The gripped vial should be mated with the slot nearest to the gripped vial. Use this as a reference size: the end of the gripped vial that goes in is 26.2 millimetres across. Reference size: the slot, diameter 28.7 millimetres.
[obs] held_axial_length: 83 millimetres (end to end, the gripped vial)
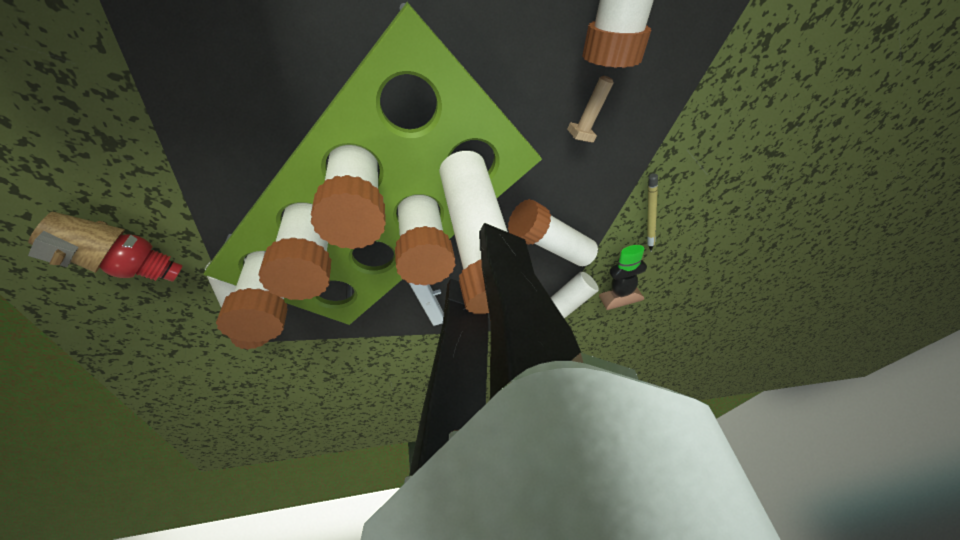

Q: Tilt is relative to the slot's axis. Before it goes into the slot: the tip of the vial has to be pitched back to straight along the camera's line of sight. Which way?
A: Away from the lens

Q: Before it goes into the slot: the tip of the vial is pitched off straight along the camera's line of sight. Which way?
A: Toward the lens

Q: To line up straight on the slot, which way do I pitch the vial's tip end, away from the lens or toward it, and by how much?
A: Away from the lens, 16°

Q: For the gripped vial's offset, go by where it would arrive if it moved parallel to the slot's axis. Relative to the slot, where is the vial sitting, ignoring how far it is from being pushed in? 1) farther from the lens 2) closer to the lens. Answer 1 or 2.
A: 2

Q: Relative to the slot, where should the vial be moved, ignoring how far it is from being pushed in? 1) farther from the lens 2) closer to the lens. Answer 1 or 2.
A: 1

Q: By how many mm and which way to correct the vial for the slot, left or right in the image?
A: 7 mm right

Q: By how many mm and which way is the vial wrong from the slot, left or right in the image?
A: 7 mm left
